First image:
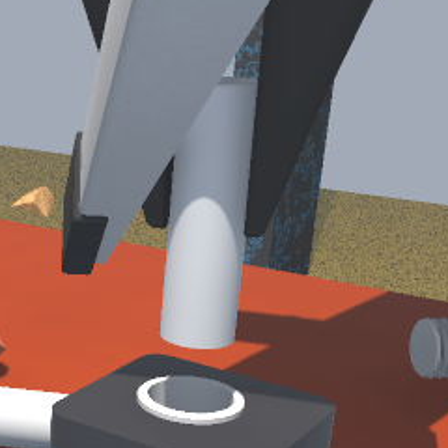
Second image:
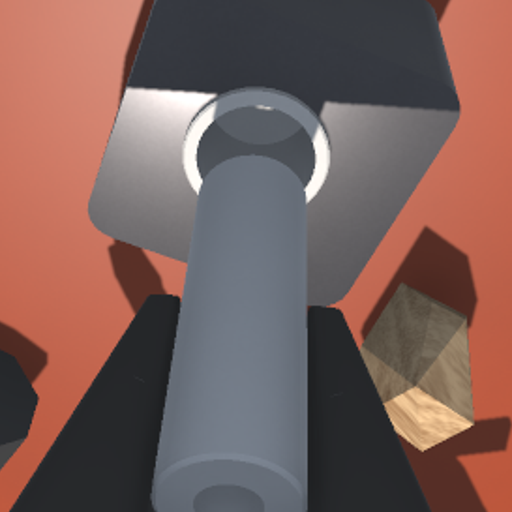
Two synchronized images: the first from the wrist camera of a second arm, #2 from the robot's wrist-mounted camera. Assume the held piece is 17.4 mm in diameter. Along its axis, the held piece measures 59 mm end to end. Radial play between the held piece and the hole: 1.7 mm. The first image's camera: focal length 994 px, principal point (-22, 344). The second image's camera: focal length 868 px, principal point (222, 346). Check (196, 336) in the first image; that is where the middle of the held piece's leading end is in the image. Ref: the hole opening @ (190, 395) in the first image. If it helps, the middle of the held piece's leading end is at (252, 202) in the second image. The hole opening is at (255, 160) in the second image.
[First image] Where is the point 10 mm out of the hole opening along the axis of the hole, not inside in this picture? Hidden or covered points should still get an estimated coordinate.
(194, 356)
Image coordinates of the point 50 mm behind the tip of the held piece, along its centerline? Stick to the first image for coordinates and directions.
(217, 122)
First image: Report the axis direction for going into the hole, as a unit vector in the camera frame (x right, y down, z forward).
[-0.01, 0.94, 0.35]
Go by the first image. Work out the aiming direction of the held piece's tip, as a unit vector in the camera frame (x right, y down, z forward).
[-0.01, 0.94, 0.35]
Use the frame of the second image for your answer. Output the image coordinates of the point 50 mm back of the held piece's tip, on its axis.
(233, 442)
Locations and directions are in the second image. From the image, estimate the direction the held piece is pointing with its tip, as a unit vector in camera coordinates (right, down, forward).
[0.07, -0.69, 0.72]
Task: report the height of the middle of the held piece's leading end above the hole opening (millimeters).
15 mm
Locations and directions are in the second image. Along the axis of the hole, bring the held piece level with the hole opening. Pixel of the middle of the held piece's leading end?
(255, 153)
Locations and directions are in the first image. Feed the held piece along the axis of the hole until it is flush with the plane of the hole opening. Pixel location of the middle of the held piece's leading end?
(191, 393)
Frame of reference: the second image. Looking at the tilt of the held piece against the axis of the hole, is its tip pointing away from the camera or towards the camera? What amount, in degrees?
0 deg
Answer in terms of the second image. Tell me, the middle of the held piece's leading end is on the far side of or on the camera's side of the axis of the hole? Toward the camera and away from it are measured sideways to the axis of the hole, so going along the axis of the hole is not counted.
Camera's side
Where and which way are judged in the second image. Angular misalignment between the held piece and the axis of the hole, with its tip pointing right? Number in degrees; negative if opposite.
0
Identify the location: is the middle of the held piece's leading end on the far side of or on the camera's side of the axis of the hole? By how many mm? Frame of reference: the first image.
Far side, 1 mm
